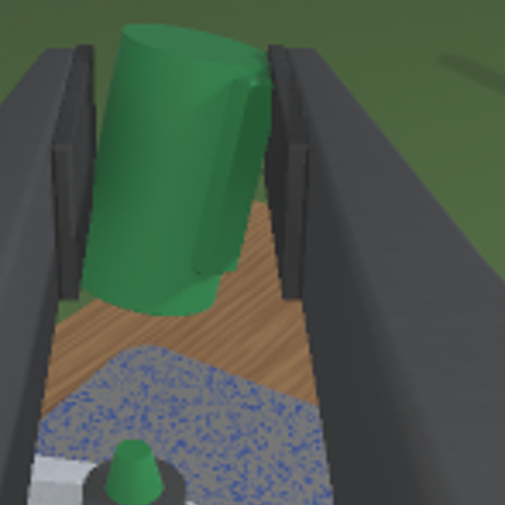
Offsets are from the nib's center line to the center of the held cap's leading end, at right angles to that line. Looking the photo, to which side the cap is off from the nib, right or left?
Right

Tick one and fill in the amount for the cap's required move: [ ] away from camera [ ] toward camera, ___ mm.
Toward camera, 7.4 mm

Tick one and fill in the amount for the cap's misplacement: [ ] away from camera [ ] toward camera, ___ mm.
Away from camera, 7.4 mm

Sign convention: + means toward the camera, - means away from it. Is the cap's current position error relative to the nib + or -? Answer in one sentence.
The error is -.

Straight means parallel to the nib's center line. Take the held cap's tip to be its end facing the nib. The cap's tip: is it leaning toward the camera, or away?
toward

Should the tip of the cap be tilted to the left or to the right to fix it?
The tip should be tilted to the right.

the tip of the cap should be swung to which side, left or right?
right

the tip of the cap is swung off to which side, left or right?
left
